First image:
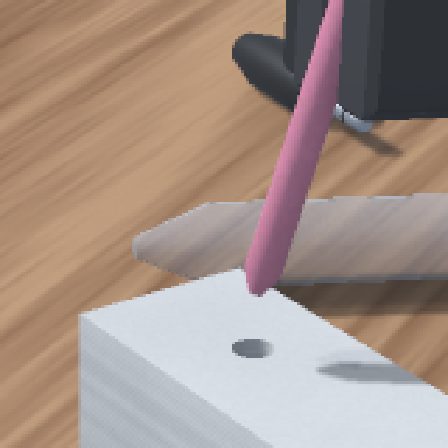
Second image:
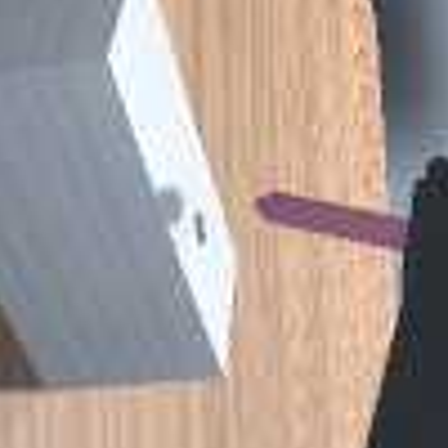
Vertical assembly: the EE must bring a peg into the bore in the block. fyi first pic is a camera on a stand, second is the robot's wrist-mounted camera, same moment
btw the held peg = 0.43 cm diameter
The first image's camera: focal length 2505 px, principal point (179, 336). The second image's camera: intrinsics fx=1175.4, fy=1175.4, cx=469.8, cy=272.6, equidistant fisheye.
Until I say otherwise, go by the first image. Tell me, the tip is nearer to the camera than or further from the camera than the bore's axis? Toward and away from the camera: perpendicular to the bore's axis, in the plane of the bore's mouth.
Nearer
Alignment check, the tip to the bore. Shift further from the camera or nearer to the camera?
Further
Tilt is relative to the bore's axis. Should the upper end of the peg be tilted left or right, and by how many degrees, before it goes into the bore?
Left, 16 degrees
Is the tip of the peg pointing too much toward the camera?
Yes
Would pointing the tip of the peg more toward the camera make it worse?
Yes
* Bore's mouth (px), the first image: (253, 348)
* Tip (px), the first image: (255, 294)
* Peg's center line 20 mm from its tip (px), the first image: (309, 126)
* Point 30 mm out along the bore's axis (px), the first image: (261, 107)
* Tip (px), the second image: (257, 203)
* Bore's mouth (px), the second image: (200, 228)
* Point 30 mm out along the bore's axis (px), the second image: (419, 206)
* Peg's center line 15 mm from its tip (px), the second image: (359, 225)
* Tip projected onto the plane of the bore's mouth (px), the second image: (197, 209)
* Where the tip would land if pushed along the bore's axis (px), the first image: (253, 358)
